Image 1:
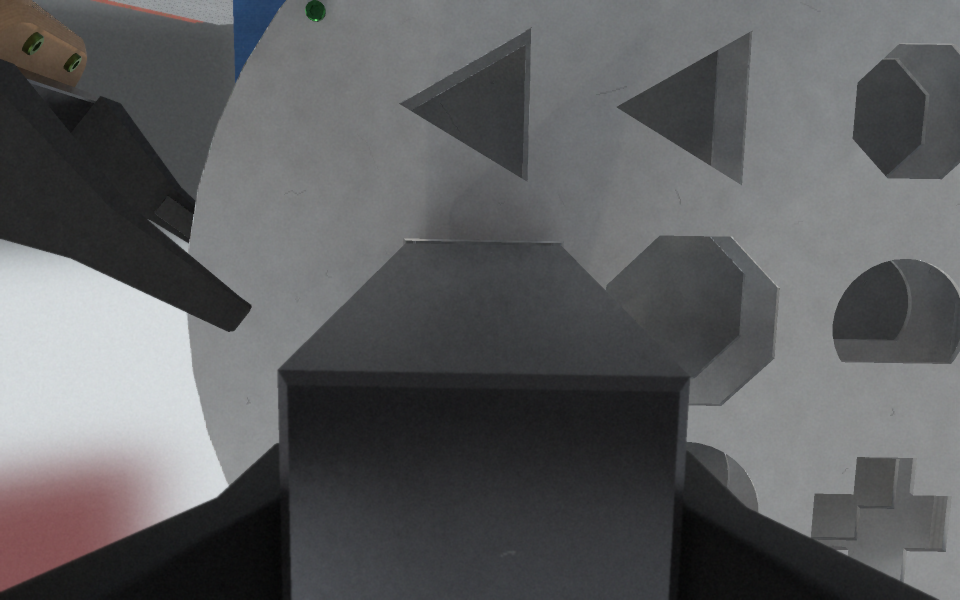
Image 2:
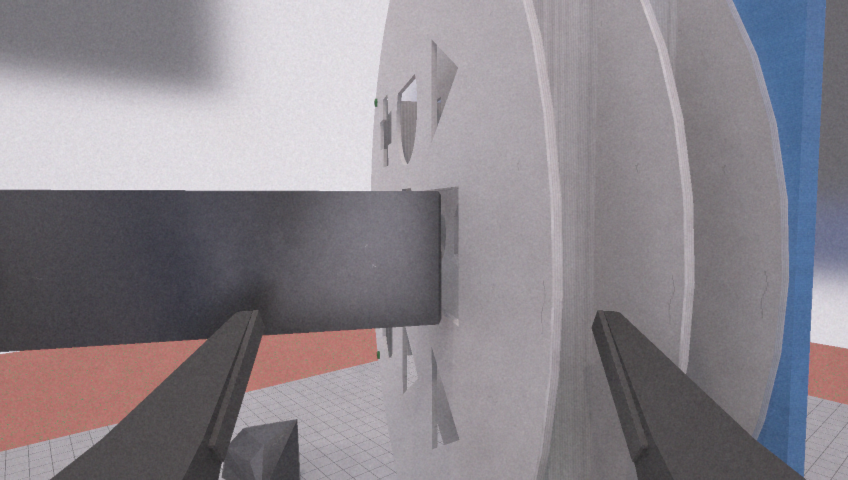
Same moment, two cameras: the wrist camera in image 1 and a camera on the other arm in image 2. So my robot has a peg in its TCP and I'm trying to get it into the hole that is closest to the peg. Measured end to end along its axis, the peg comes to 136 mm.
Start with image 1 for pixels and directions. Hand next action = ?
It's lined up and straight, so push it straight in.
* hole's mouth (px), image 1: (482, 318)
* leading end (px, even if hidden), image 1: (482, 320)
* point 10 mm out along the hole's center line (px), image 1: (482, 325)
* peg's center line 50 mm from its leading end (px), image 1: (481, 365)
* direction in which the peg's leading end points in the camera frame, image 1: [0.00, -0.16, 0.99]
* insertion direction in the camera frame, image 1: [0.01, -0.16, 0.99]
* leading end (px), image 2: (426, 252)
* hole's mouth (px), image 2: (439, 250)
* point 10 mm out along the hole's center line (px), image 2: (411, 251)
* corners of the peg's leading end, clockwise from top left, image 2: (414, 197), (441, 195), (441, 319), (414, 297)
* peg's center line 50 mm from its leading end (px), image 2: (272, 256)
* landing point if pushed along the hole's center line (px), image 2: (439, 251)
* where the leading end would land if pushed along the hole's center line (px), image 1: (482, 317)
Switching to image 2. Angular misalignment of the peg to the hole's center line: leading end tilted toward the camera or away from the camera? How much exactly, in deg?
0 degrees
